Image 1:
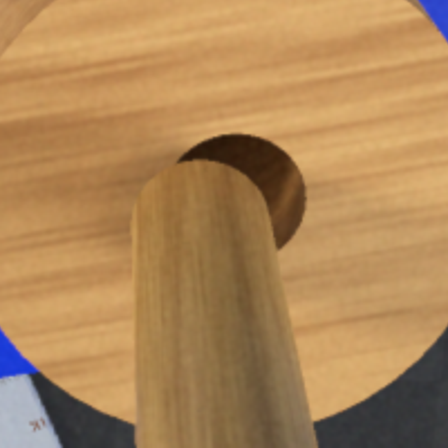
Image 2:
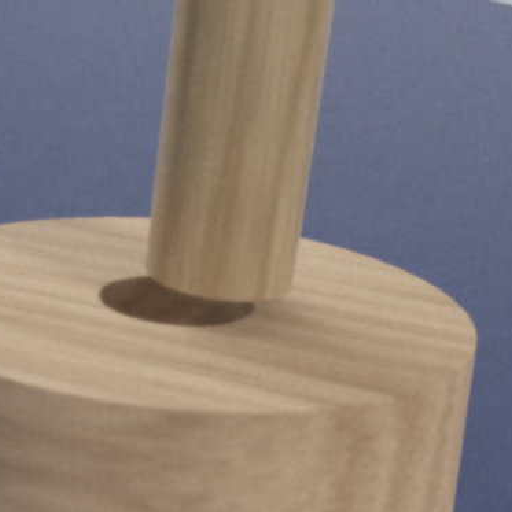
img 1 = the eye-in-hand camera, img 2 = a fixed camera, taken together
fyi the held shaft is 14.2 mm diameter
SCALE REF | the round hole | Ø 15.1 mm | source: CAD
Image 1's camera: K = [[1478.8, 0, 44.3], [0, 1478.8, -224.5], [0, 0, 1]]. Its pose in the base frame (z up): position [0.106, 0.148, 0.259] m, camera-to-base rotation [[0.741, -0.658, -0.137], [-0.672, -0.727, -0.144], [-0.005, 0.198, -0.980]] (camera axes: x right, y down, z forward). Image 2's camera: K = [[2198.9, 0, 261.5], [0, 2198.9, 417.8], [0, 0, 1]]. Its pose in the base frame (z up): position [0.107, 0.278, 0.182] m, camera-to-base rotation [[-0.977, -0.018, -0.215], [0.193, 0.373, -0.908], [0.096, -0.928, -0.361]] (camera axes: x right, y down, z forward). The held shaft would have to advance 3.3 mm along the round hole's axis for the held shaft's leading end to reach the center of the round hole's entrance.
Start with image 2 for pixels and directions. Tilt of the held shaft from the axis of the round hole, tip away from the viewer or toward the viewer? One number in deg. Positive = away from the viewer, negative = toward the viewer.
1
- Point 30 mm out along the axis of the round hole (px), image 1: (277, 368)
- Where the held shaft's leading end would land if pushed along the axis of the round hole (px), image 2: (216, 307)
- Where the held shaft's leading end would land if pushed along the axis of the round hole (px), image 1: (197, 208)
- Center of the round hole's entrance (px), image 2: (176, 300)
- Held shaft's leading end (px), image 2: (219, 274)
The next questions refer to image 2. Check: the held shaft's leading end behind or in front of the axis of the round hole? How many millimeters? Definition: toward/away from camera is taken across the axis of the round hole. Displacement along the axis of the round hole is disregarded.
1.2 mm in front
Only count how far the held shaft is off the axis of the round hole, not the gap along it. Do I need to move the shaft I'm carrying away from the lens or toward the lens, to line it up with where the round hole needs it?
I need to move it away from the lens.
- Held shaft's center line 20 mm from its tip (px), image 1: (212, 333)
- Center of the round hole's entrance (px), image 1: (234, 200)
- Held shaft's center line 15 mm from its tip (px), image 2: (239, 122)
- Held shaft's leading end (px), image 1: (200, 224)
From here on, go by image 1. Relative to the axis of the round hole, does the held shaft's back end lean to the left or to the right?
Left
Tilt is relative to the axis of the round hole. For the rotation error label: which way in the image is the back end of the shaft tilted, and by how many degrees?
Left, 2°
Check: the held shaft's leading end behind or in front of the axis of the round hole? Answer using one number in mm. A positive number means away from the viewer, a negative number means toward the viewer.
0.1
